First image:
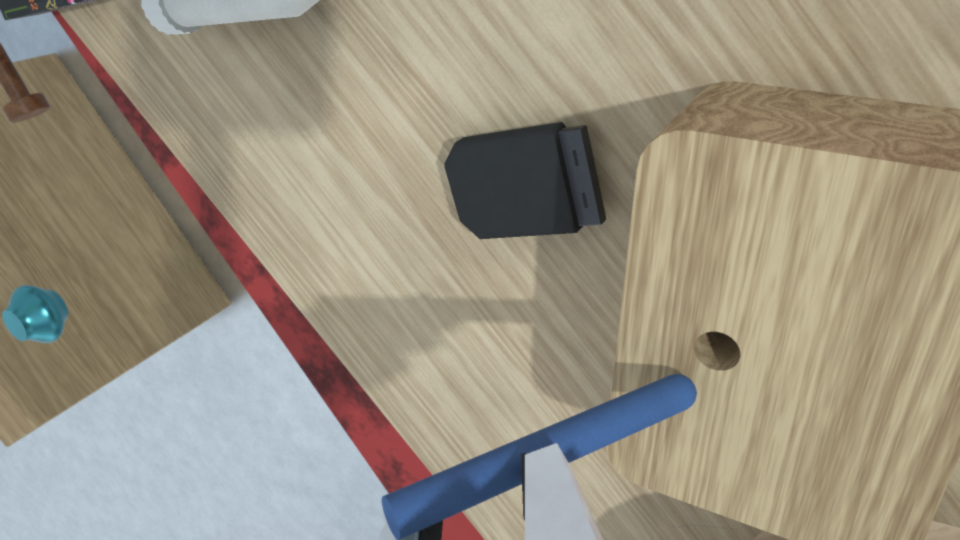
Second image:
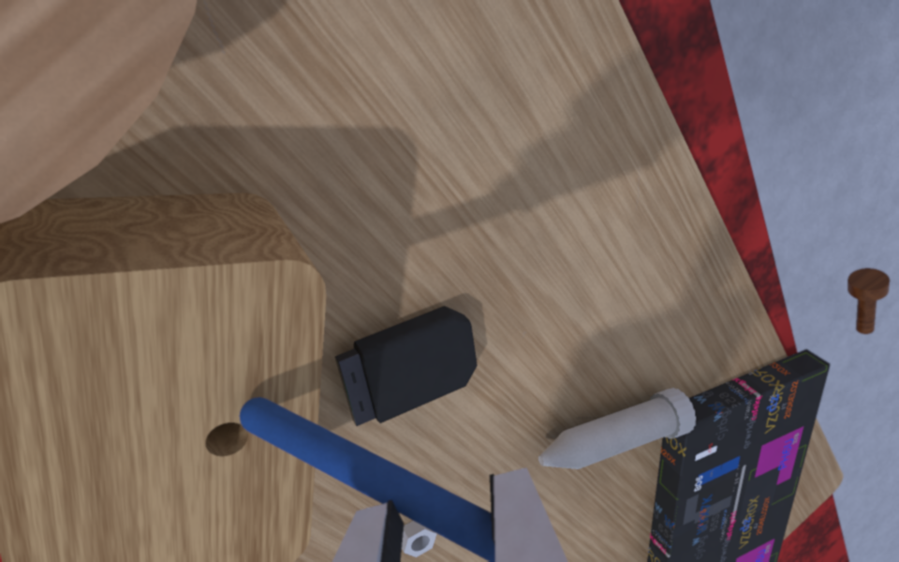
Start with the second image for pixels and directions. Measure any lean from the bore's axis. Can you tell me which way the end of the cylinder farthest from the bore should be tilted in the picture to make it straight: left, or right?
Left

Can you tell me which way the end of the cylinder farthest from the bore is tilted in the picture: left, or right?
Right

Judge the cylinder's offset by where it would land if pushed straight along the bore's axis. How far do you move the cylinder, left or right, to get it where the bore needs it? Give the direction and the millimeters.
6 mm left

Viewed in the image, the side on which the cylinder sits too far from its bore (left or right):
Right

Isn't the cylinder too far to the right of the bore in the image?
Yes

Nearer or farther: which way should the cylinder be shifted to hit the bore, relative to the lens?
Farther

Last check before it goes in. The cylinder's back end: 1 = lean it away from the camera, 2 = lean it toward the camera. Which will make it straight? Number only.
2
